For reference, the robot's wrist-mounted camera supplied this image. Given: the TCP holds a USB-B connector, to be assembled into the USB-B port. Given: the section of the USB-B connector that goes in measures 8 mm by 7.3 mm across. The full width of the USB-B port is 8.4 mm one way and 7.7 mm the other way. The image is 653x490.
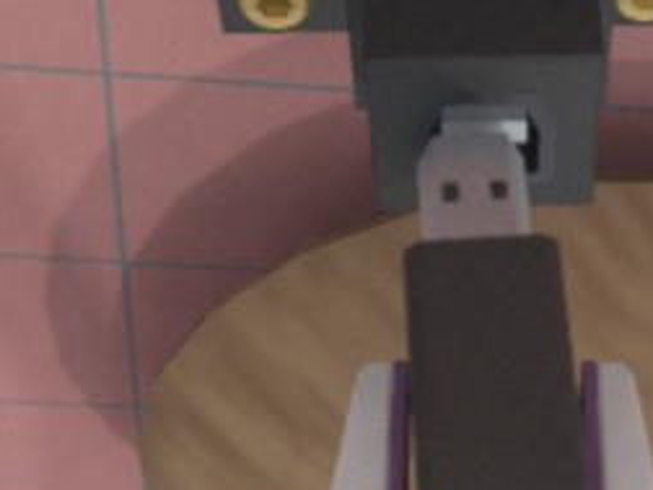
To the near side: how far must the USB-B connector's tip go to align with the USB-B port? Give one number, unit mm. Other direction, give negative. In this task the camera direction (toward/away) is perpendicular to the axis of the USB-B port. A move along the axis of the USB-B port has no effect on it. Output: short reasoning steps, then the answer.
Tip at (470, 165), USB-B port at (484, 140)
Gap along the axis ≈ 1.2 mm
Pushed straight in, it lands at (469, 152)
Its miss has a component of 12.3 px to the far side
Scale that way ≈ 8.87 px/mm
Offset = 12.3 / 8.87 = 1.4 mm
So: 1.4

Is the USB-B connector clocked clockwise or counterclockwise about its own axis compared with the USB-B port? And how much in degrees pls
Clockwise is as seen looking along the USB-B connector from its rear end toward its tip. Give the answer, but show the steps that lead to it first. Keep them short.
Across its tip, its midline runs from (417, 168) to (522, 162)
Matched to the USB-B port, that would run from (417, 168) to (522, 162)
So it's rolled about 0°
So: 0 deg
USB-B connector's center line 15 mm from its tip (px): (484, 324)
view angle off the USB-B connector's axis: 49 deg
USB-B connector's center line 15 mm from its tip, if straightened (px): (474, 324)
